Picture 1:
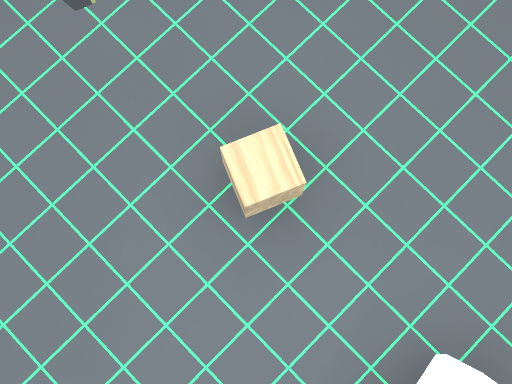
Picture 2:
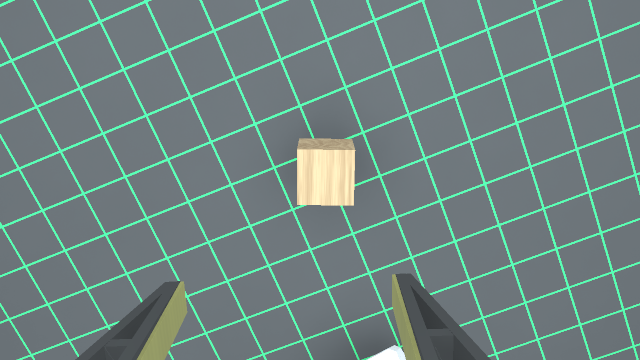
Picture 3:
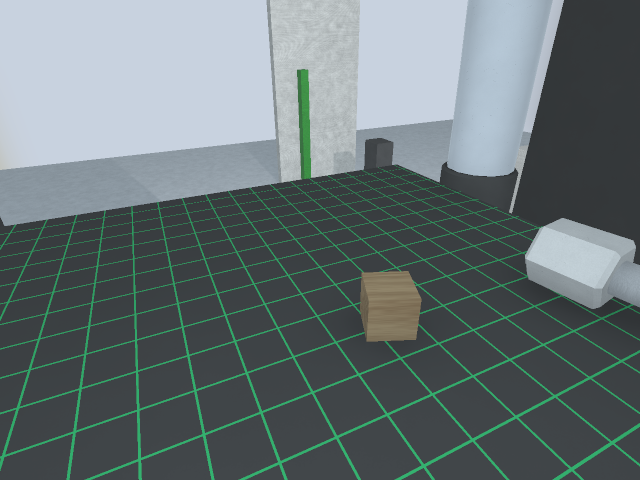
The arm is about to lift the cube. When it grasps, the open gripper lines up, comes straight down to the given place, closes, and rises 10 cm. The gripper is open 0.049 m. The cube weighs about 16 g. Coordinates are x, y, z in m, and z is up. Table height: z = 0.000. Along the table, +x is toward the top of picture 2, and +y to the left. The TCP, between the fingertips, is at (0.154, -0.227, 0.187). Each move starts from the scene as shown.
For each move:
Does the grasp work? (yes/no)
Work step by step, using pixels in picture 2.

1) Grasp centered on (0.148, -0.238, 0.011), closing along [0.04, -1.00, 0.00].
Open fingertips: (281, 158) and (370, 155)
Their height above the table: 0.011 m
Way in: clear.
The fingers overlap it by 0.019 m from their tips.
Width at the pads: 0.029 m
Once gripped, the pads press on it head-on.
Weight: about 16 g
Center of mass: (325, 170), 0.007 m horizontally from the middle of where it's gripped
The pads can hold that.
Answer: yes

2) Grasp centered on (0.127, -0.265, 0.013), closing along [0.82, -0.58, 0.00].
Open fingertips: (348, 227) and (401, 158)
Their height above the table: 0.013 m
Way in: clear.
Between the pads: nothing. They close 0.005 m to the side of it.
Answer: no
